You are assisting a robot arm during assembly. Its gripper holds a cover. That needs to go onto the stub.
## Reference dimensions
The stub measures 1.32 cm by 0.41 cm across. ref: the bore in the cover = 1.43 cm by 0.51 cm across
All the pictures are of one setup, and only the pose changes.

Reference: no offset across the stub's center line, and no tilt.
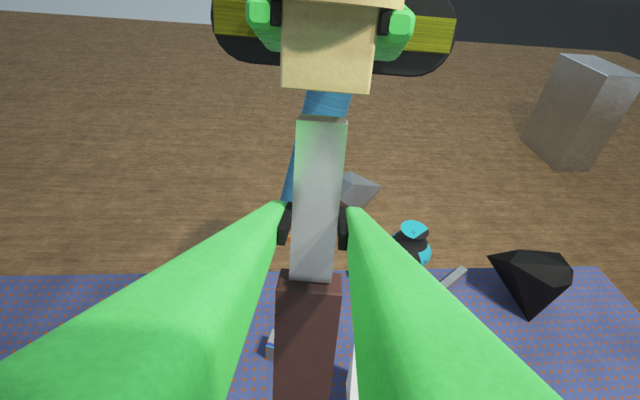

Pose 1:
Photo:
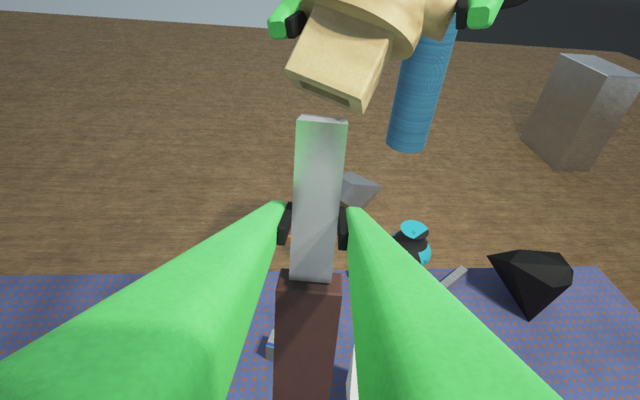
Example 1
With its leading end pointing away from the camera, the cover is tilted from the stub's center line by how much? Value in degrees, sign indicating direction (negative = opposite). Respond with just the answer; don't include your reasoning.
-25

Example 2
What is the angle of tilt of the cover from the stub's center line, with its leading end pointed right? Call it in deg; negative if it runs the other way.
-21

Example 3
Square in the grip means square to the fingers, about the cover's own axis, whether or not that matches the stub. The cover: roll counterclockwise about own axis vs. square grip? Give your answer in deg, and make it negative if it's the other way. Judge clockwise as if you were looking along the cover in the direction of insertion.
8
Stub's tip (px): (322, 116)
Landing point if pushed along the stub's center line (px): (322, 113)

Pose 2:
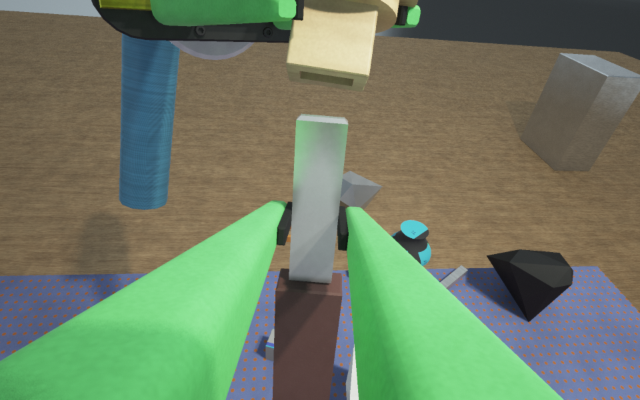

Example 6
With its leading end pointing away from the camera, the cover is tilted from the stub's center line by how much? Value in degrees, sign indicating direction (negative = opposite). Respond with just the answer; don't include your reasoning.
-27

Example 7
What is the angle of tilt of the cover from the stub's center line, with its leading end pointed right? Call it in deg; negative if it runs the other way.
-4

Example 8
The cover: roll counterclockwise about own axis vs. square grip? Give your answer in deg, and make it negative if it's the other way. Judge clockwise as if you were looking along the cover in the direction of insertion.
-26
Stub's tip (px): (322, 116)
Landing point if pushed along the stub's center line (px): (324, 110)

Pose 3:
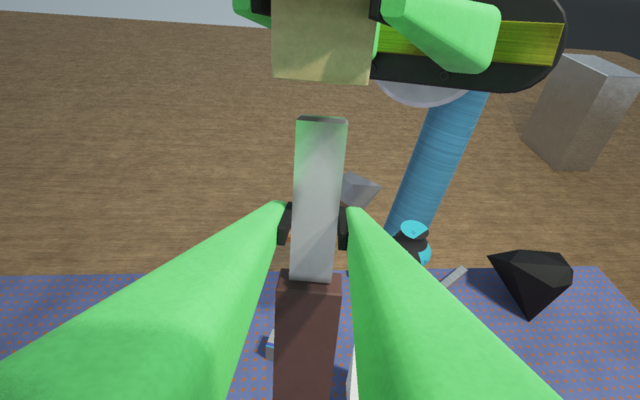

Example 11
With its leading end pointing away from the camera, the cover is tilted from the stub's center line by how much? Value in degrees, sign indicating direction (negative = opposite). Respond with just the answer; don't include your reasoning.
9

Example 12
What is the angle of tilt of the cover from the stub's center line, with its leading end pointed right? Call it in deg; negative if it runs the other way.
0

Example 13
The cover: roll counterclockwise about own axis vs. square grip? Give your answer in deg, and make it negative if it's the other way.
21
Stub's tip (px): (322, 116)
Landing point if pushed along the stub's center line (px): (317, 120)

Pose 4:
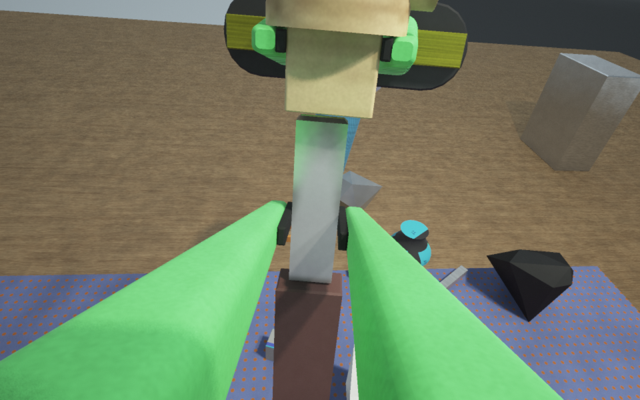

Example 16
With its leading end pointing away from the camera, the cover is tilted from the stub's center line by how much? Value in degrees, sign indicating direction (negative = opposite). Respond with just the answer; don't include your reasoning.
0

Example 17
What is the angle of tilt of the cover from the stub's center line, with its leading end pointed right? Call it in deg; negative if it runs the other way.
0

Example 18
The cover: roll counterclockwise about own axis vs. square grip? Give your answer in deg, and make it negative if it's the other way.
0
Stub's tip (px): (322, 116)
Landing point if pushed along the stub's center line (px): (328, 117)

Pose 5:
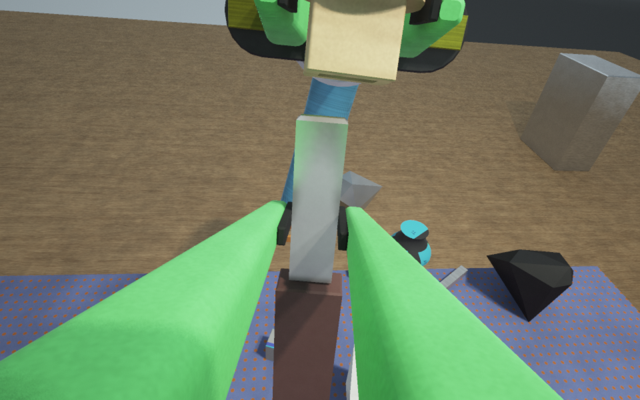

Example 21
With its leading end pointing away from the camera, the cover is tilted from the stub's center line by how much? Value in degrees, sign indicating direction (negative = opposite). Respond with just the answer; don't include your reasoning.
-13

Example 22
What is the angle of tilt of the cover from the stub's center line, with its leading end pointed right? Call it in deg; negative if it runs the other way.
-1

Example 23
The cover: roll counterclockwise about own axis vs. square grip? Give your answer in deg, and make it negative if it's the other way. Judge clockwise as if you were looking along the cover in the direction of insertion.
7
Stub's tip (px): (322, 116)
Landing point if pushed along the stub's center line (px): (343, 118)

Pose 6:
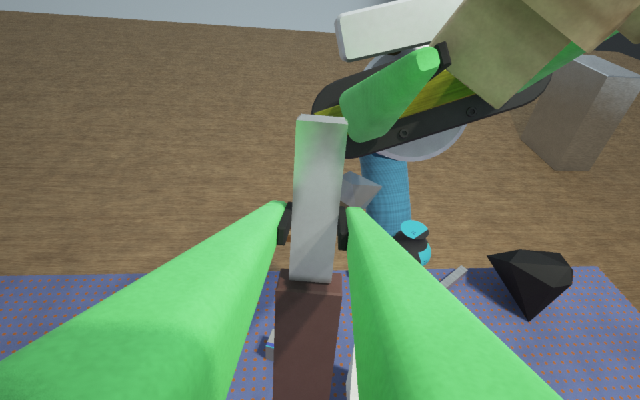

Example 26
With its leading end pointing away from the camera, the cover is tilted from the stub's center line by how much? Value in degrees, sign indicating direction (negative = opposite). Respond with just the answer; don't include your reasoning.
16

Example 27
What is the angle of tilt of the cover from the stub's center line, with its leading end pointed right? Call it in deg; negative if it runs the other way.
-29

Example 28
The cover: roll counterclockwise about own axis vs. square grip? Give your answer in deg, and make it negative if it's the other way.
-34
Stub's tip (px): (322, 116)
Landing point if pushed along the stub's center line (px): (450, 128)

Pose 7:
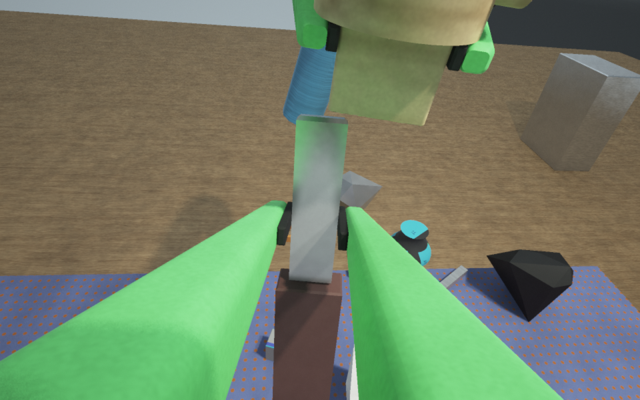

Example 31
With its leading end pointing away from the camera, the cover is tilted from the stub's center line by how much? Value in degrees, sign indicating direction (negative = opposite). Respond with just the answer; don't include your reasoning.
18

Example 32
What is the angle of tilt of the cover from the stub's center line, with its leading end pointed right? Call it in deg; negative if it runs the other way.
-5

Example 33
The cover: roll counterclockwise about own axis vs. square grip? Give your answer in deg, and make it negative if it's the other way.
-1
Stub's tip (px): (322, 116)
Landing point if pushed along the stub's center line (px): (372, 128)
